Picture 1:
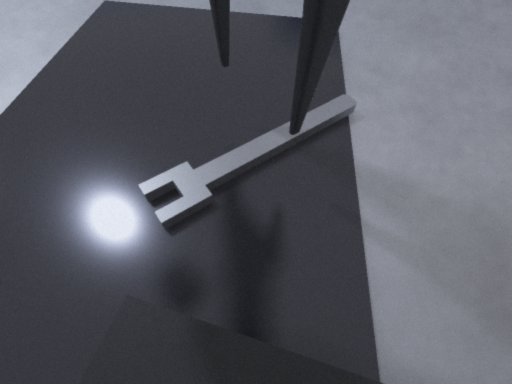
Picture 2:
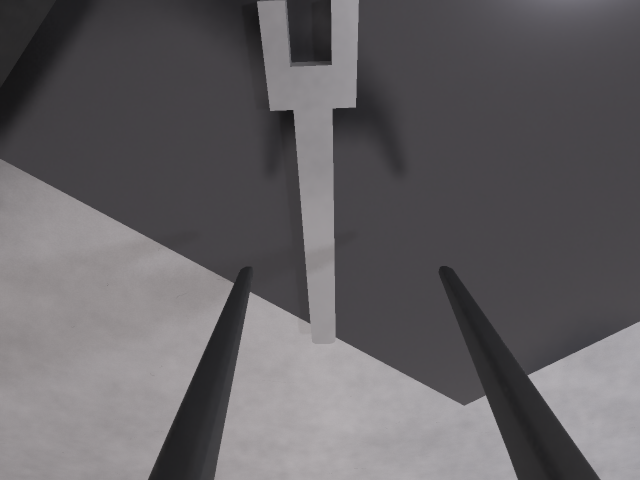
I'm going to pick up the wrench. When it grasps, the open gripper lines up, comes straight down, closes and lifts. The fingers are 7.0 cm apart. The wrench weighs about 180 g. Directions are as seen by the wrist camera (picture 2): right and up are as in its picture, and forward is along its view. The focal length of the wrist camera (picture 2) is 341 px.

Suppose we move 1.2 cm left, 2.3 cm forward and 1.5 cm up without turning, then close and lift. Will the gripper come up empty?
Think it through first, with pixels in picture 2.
Open fingertips: [236, 230] and [394, 230]
Their height above the table: 1.3 cm
Way in: clear.
Between the pads: nothing. They close 0.5 cm short of it.
Answer: Yes
